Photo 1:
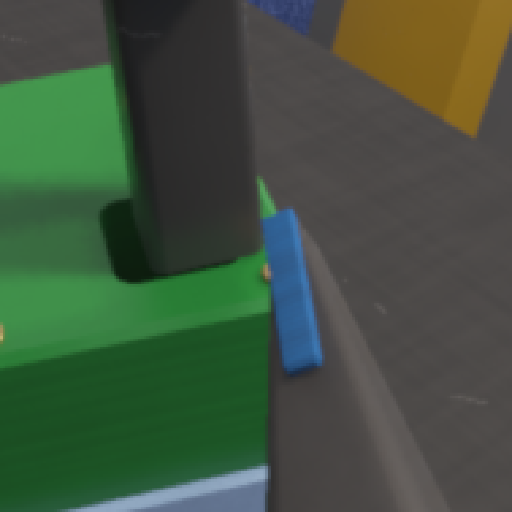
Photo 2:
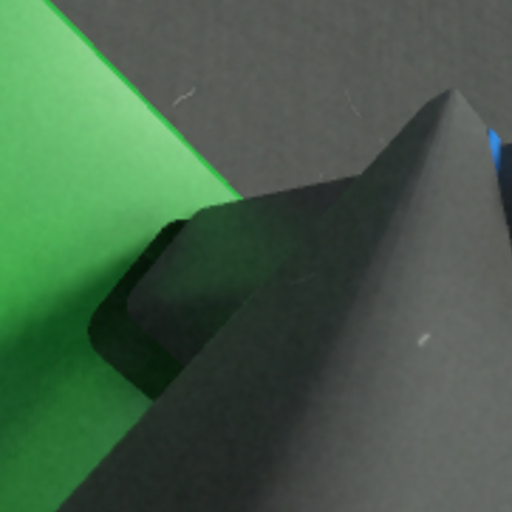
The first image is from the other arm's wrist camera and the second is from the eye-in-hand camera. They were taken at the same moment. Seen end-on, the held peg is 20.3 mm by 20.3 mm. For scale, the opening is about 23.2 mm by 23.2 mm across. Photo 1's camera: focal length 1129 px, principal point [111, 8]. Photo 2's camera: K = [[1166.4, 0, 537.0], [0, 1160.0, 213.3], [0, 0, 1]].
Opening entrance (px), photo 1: [168, 231]
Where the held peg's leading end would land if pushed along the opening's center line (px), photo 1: [196, 228]
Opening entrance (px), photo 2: [189, 323]
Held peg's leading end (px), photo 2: [215, 299]
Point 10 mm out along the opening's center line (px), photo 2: [229, 319]
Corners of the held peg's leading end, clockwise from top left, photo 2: [206, 198], [300, 291], [223, 400], [118, 307]
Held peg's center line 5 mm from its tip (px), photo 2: [234, 297]
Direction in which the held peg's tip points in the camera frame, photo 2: [-0.72, 0.11, 0.69]
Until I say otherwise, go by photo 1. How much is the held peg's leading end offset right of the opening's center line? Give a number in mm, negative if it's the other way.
5.1
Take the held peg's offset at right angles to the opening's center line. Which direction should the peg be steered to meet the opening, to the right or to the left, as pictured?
It should be steered to the left.
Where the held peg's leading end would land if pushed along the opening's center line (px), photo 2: [213, 299]
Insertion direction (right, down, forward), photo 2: [-0.73, 0.11, 0.68]
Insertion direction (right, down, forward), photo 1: [0.11, 0.87, 0.48]
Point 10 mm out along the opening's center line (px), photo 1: [163, 187]
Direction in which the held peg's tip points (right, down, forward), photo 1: [0.13, 0.87, 0.48]
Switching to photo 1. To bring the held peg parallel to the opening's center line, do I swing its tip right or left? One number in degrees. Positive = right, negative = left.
-1
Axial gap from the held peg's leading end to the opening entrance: 0.3 mm
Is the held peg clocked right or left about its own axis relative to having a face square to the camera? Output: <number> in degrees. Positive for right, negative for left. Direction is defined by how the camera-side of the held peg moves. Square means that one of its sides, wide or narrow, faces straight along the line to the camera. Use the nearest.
10
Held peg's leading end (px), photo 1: [196, 227]
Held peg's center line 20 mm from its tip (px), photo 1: [186, 136]
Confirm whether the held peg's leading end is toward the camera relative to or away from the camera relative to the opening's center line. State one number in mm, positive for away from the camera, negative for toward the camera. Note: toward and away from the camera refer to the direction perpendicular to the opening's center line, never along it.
0.1
